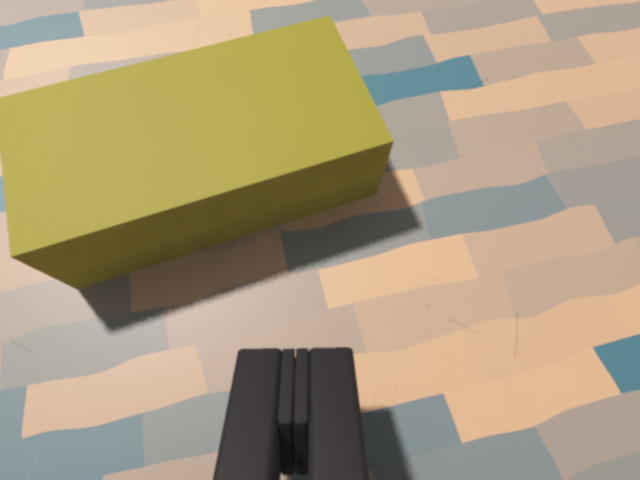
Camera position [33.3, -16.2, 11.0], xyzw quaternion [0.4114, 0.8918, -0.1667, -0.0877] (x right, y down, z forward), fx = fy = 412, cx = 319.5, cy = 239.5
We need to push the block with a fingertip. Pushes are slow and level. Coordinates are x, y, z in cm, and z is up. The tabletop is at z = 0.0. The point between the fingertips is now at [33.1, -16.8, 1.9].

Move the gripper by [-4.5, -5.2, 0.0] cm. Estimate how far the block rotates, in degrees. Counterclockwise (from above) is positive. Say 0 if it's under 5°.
29
